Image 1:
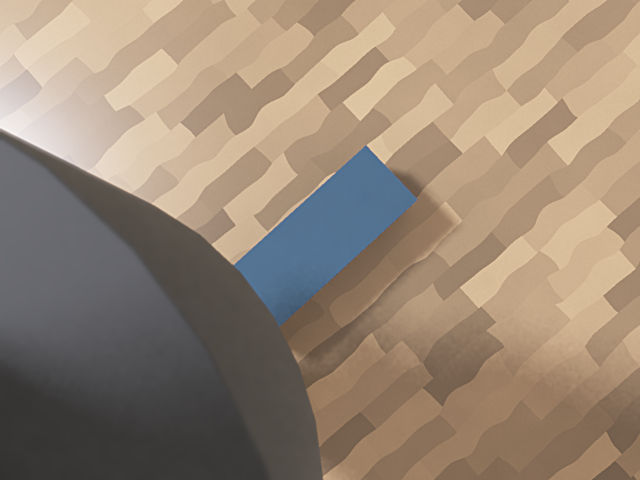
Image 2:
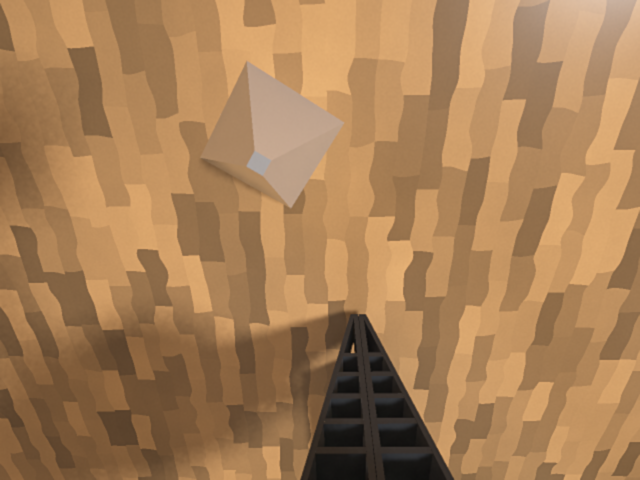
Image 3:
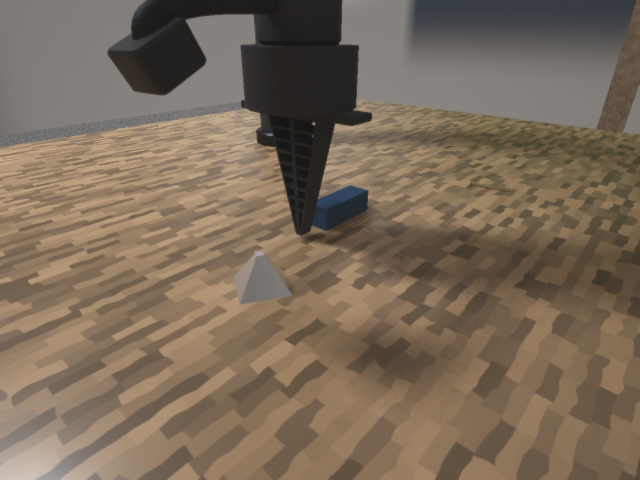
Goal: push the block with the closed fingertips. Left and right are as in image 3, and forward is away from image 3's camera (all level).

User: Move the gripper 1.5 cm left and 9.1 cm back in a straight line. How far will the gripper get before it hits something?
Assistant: About 5.8 cm
